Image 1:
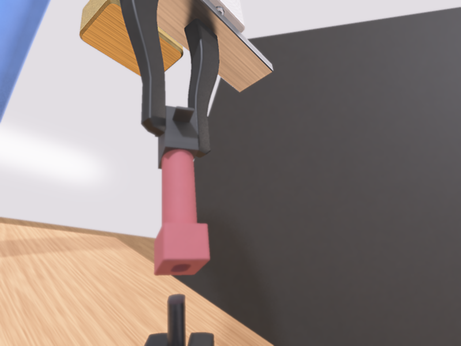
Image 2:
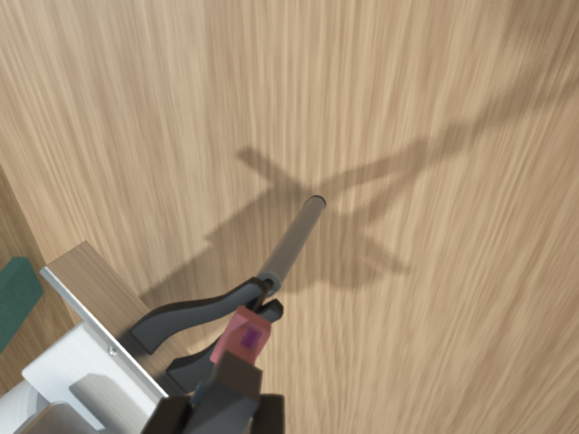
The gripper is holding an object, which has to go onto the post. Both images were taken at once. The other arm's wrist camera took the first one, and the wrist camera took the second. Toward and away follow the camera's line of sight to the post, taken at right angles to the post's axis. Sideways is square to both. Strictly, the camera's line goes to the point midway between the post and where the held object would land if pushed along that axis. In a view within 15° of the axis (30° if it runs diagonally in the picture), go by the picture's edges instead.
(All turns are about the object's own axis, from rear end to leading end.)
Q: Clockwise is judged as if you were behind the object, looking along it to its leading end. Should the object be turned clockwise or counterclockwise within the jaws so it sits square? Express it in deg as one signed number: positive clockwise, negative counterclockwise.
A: -31
